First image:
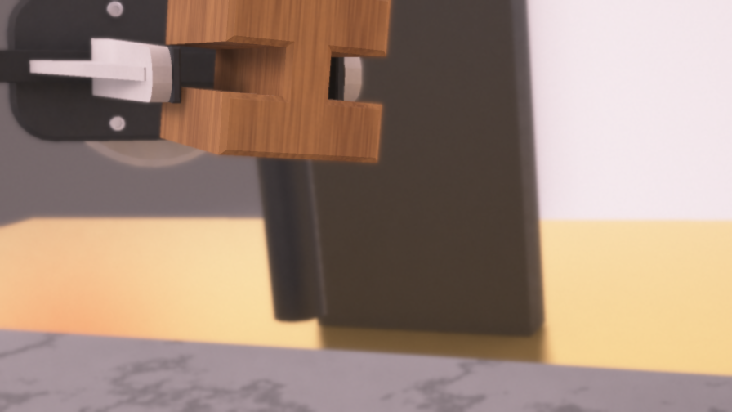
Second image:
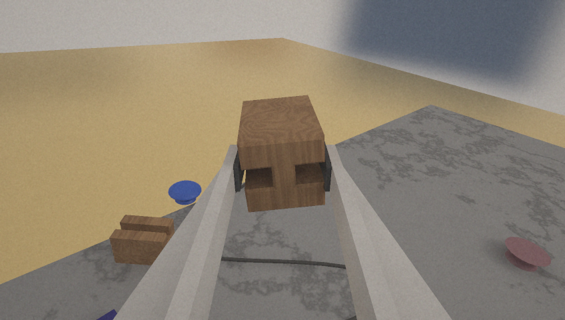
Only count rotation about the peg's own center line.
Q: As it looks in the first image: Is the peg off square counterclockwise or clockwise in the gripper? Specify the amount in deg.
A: clockwise, 4 degrees
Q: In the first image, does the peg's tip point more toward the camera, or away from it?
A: toward
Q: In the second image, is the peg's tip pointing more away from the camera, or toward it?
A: away
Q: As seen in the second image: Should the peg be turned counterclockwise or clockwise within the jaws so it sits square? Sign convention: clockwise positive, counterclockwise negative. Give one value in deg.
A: 4
